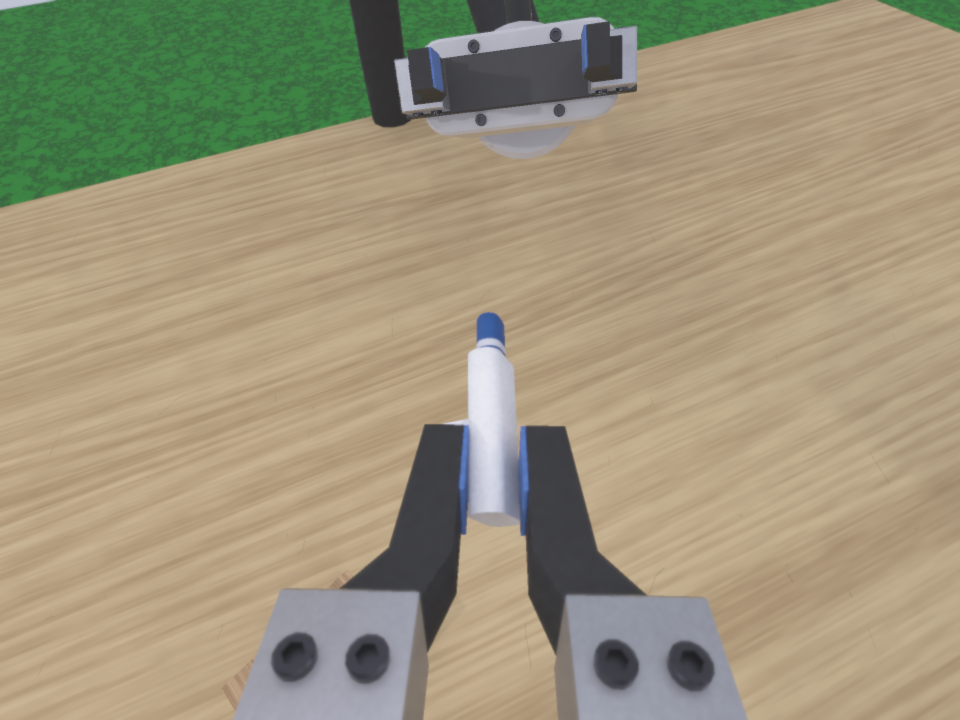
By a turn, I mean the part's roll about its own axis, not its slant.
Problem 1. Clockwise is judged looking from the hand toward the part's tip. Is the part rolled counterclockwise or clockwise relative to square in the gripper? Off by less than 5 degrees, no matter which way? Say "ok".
Counterclockwise

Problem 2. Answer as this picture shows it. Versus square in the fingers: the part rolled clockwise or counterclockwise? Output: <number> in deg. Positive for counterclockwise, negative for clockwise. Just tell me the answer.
23

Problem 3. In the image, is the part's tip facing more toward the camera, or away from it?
Away

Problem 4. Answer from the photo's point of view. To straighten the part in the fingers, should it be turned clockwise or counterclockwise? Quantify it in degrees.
Clockwise, 23 degrees

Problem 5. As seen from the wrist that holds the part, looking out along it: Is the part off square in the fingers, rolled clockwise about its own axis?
No
